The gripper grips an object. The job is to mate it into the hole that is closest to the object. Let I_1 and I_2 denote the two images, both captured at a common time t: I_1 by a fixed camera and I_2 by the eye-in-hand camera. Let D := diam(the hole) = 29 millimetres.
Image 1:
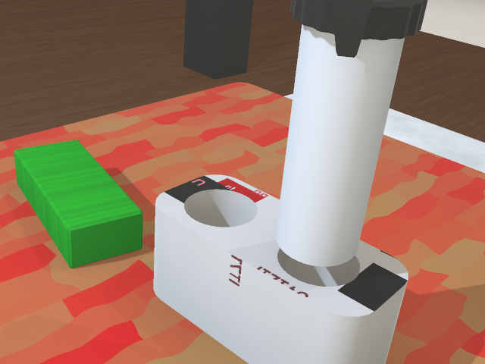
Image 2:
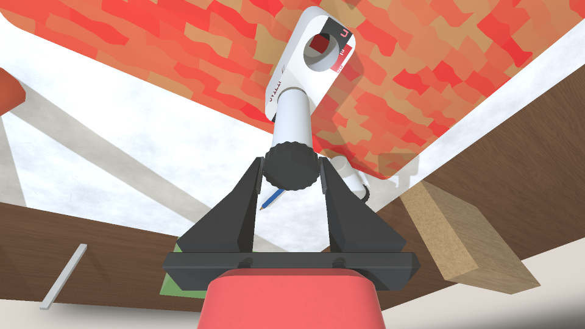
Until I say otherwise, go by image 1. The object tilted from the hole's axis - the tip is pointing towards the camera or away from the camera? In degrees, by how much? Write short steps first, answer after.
Tip at (316, 241)
50 mm back along its center line: (339, 110)
If it were straight, that would be at (340, 104)
The difference has a component of 5.3 px towards the camera
At about 1.11 px/mm, that's 5.3 / 1.11 = 4.8 mm
Its tail end leans asin(4.8 / 50) = 6° that way, so its tip points away from the camera
=> 6° away
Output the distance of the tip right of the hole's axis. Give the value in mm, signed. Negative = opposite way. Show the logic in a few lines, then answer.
Tip at (316, 241), hole at (318, 260)
Gap along the axis ≈ 7.5 mm
Pushed straight in, it lands at (313, 259)
Its miss has a component of 5.6 px left
Scale that way ≈ 2.89 px/mm
Offset = 5.6 / 2.89 = 1.9 mm
=> -1.9
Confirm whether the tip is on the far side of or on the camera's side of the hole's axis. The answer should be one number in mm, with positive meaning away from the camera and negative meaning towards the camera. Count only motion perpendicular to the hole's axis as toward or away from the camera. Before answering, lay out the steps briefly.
Image 1: tip at (316, 241), hole at (318, 260)
Image 2: tip at (293, 103), hole at (292, 101)
Let g be the gap along the axis, d the offset away from image 1's camera, and s the offset to the right in image 1
s ≈ -1.9 mm
In image 1 it looks 6.3 mm out along the axis: 0.83 g + 0.56 d = 6.3
In image 2 it looks 0.4 mm across the axis (right is positive): 0.99 d - 0.14 s = 0.4
Solving: g = 7.5 mm, d = 0.1 mm
=> 0.1
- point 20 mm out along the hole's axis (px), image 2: (294, 112)
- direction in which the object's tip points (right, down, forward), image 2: [0.02, -0.69, 0.73]
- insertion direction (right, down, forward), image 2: [-0.07, -0.68, 0.73]
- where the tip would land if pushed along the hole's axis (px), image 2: (293, 99)
